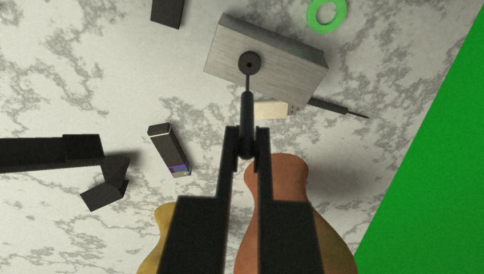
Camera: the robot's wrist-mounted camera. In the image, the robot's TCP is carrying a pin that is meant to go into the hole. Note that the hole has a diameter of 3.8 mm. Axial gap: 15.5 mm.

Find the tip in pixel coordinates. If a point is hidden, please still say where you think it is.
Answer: [247, 73]
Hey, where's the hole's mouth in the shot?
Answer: [249, 64]
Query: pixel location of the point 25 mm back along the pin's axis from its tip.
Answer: [247, 93]
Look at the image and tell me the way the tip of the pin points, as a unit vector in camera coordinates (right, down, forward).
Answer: [0.02, -0.65, 0.76]
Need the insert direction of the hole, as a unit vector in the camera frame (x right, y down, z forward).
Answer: [0.08, -0.63, 0.77]
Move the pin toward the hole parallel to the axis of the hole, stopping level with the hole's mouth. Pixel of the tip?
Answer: [248, 63]
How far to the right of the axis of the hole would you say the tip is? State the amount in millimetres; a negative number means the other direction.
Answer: 0
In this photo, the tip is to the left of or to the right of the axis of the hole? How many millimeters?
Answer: 0 mm
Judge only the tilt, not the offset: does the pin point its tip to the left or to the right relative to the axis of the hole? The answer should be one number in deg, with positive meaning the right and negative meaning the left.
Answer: -3
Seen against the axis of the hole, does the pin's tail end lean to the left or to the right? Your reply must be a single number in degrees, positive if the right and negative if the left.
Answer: 3
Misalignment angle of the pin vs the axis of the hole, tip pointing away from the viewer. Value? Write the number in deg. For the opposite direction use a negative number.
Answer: -1
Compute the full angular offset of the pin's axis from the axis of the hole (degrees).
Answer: 3
